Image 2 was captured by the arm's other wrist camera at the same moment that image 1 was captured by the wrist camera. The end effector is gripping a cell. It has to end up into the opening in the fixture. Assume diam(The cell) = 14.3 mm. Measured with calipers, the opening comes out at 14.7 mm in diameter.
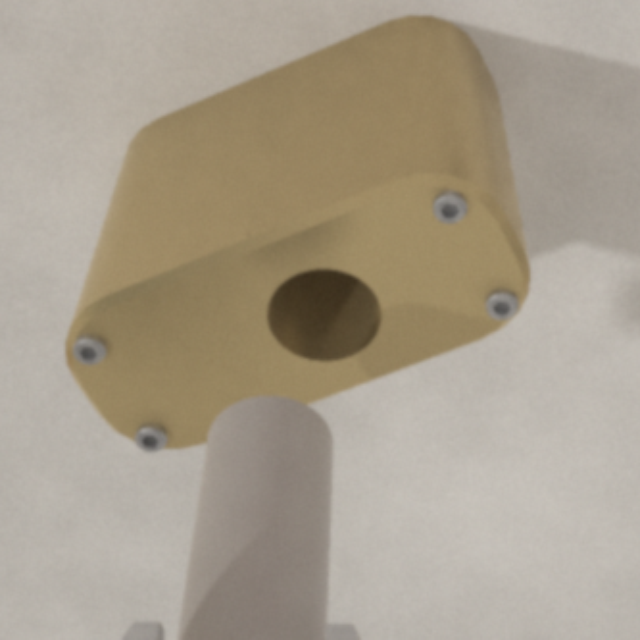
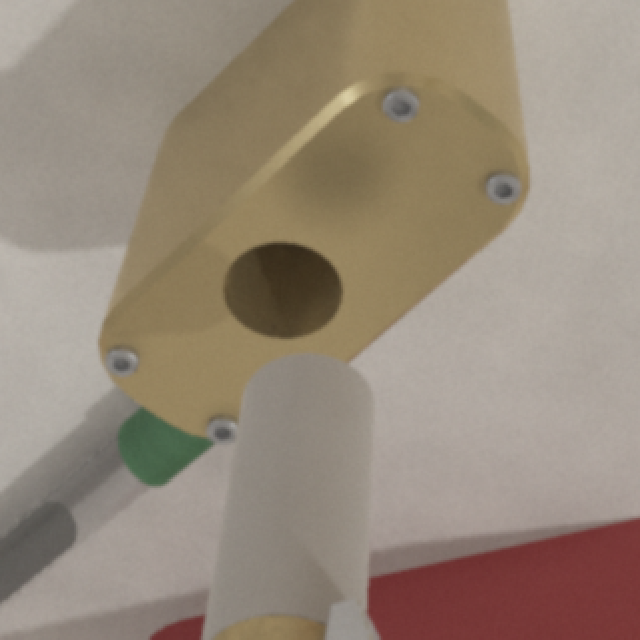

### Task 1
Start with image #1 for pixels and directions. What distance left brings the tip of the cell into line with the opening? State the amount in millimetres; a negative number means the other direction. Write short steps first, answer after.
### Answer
Leading end at [270, 442], opening at [324, 315]
Gap along the axis ≈ 20.8 mm
Pushed straight in, it lands at [282, 317]
Its miss has a component of 41.4 px left
Scale that way ≈ 7.79 px/mm
Offset = 41.4 / 7.79 = 5.3 mm
=> -5.3

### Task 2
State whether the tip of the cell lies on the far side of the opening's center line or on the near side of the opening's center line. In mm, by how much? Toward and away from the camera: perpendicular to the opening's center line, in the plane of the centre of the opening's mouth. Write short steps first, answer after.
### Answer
Image #1: leading end at [270, 442], opening at [324, 315]
Image #2: leading end at [308, 403], opening at [282, 291]
Let g be the gap along the axis, d the offset away from image #1's camera, and s the offset to the right in image #1
s ≈ -5.3 mm
In image #1 it looks 13.8 mm out along the axis: 0.64 g + 0.77 d + 0.02 s = 13.8
In image #2 it looks 11.1 mm out along the axis: 0.64 g - 0.69 d + 0.33 s = 11.1
Solving: g = 20.9 mm, d = 0.7 mm
=> Far side, 0.7 mm
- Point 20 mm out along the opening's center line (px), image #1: [318, 434]
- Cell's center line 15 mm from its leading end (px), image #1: [260, 555]
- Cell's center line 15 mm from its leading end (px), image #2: [296, 518]
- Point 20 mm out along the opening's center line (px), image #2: [265, 414]
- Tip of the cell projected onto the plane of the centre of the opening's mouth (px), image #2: [322, 276]
